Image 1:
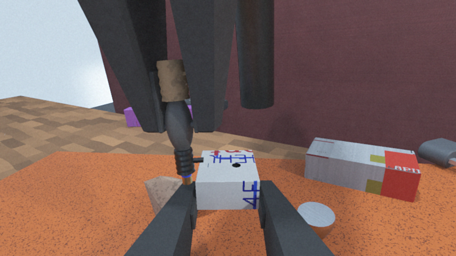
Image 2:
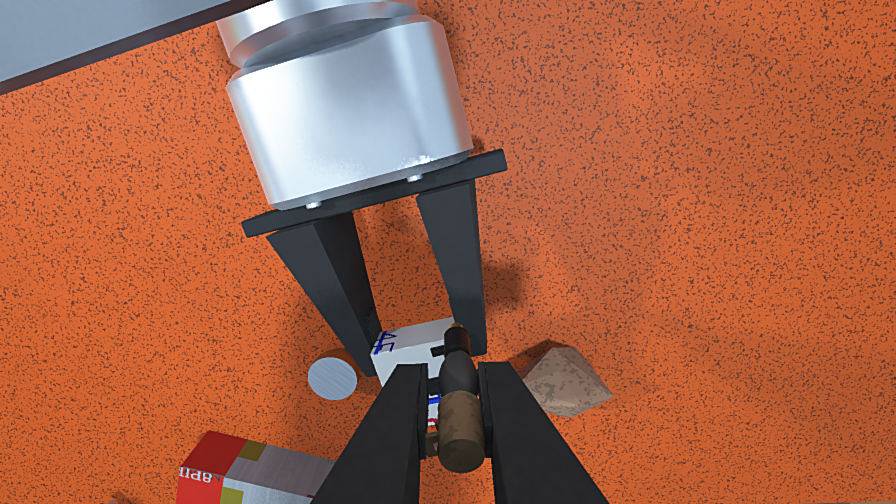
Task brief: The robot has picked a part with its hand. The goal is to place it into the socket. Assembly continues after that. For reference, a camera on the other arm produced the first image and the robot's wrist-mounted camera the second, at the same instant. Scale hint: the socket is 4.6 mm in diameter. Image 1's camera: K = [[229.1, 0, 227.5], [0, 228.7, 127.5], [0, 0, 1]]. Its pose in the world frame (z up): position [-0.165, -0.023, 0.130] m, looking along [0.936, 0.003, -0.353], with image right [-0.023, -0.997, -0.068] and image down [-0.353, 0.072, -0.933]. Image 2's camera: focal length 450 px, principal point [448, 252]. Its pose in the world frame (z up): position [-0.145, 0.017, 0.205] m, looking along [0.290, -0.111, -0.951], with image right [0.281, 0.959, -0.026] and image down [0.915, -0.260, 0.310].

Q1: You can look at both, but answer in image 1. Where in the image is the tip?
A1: [187, 182]
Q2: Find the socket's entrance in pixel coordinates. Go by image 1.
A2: [236, 165]
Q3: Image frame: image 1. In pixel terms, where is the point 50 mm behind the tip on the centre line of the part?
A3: [171, 64]
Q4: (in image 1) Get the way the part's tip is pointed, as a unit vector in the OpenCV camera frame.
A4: [0.08, 0.96, 0.26]
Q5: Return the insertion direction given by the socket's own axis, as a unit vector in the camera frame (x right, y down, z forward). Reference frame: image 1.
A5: [0.01, 0.94, 0.35]
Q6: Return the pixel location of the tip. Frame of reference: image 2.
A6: [456, 327]
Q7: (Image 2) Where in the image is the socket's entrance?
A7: [410, 385]
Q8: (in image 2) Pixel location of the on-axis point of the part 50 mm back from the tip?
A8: [461, 451]
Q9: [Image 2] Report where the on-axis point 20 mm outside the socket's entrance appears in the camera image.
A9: [400, 424]
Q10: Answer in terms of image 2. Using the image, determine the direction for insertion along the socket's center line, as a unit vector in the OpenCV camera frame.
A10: [0.08, -0.33, 0.94]
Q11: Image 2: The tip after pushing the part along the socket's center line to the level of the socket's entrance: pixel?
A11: [456, 323]
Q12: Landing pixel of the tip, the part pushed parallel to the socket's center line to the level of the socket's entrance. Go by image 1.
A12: [188, 188]
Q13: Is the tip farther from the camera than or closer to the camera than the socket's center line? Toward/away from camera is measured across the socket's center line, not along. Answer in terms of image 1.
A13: closer
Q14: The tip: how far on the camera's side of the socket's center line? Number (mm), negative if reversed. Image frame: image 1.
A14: 18.3
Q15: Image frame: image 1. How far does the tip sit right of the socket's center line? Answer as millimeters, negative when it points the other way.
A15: -23.4
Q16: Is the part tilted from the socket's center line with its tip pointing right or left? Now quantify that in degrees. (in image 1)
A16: right, 4°
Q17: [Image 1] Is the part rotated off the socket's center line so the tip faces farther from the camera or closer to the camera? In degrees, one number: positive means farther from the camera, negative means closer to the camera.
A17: -5
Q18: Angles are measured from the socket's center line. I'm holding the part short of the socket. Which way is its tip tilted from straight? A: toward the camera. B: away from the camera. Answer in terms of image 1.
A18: A
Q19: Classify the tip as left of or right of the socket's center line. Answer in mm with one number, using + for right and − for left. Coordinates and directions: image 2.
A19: 11.0
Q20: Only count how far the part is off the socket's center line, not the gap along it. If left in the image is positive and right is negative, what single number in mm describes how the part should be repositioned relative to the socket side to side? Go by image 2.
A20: +11.0 mm
